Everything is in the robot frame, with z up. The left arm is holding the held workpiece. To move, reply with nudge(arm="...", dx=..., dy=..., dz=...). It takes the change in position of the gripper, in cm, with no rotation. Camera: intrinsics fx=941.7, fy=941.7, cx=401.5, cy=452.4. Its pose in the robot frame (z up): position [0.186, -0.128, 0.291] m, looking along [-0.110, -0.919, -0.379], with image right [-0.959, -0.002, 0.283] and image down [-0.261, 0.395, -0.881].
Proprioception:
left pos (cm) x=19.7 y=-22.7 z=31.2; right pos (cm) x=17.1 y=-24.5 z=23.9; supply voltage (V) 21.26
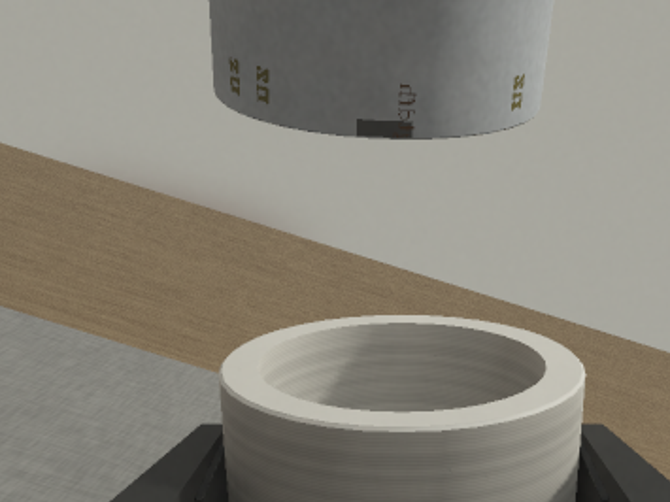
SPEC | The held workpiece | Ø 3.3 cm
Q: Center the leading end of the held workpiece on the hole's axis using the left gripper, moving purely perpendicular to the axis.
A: nudge(arm="left", dx=-0.2, dy=-0.7, dz=0.1)

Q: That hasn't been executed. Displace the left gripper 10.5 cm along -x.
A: nudge(arm="left", dx=-10.5, dy=0.0, dz=0.0)
